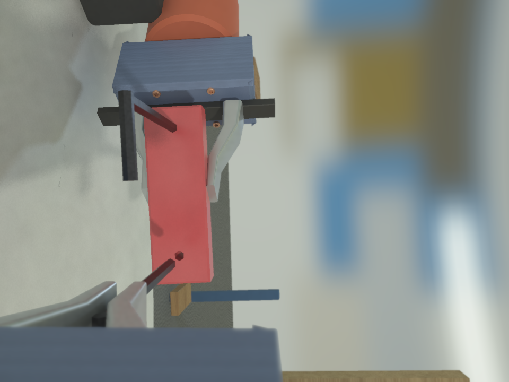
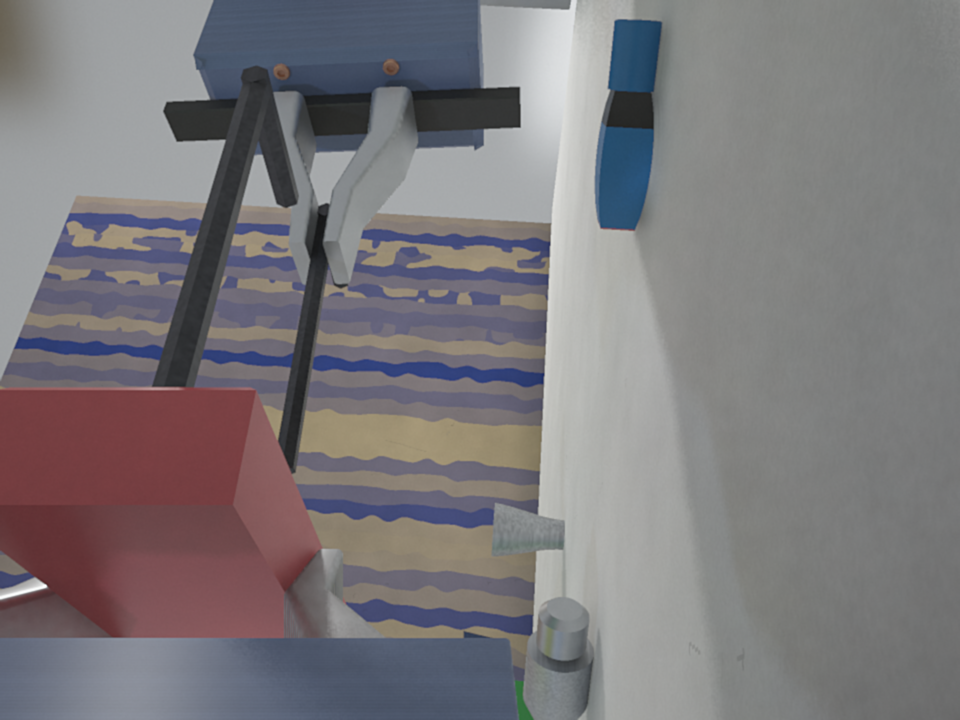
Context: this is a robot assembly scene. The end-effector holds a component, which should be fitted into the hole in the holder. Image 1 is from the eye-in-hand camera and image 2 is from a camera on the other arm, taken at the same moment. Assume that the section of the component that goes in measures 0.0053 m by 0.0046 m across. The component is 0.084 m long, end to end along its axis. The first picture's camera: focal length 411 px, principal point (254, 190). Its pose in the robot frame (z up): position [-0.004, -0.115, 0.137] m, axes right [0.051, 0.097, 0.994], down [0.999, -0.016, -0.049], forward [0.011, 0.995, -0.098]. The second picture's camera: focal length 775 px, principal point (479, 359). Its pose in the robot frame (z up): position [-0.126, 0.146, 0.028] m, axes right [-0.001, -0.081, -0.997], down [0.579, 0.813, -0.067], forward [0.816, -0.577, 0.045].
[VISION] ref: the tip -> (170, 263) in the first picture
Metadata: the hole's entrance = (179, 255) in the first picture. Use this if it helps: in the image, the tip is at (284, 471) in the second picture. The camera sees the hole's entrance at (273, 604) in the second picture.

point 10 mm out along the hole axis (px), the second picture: (280, 556)
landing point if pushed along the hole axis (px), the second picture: (262, 601)
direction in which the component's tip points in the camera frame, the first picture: [0.02, -0.02, 1.00]
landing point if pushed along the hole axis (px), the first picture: (182, 252)
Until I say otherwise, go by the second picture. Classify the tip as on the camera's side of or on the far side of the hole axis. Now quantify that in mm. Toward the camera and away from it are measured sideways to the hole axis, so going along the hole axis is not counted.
camera's side, 0.9 mm
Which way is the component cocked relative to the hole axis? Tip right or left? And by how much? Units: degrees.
0 degrees
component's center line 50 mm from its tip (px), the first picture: (137, 292)
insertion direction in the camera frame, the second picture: [0.00, 0.81, -0.59]
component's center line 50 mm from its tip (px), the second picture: (313, 300)
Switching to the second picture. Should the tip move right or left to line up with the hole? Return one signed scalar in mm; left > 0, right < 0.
-2.2
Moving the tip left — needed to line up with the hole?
no
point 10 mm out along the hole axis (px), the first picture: (175, 259)
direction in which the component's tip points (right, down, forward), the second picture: [0.00, 0.81, -0.59]
